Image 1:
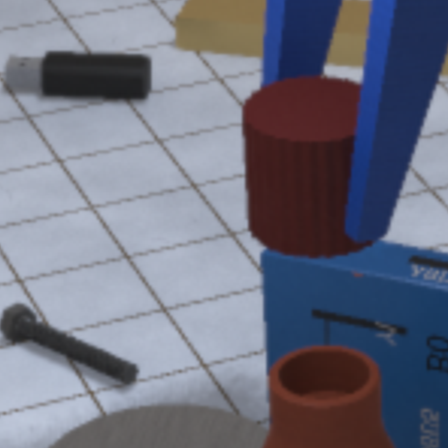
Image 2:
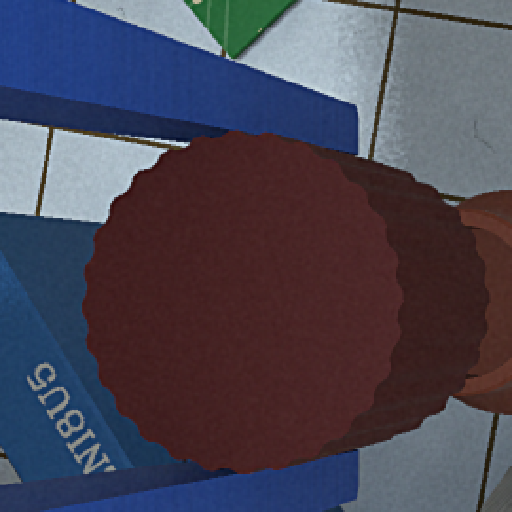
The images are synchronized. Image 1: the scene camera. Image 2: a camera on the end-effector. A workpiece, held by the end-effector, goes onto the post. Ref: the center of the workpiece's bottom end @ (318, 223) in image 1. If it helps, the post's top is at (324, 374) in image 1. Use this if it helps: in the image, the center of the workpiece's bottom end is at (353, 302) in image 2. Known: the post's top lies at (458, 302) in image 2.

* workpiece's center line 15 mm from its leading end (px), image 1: (316, 160)
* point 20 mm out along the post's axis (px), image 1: (321, 296)
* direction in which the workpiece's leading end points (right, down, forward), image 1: [-0.02, 0.81, 0.58]
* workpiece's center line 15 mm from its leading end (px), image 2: (296, 302)
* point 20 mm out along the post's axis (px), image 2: (409, 302)
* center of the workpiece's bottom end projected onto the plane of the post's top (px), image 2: (458, 302)
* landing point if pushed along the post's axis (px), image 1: (324, 374)

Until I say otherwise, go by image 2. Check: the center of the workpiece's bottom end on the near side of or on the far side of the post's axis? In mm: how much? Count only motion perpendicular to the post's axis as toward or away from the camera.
0.0 mm
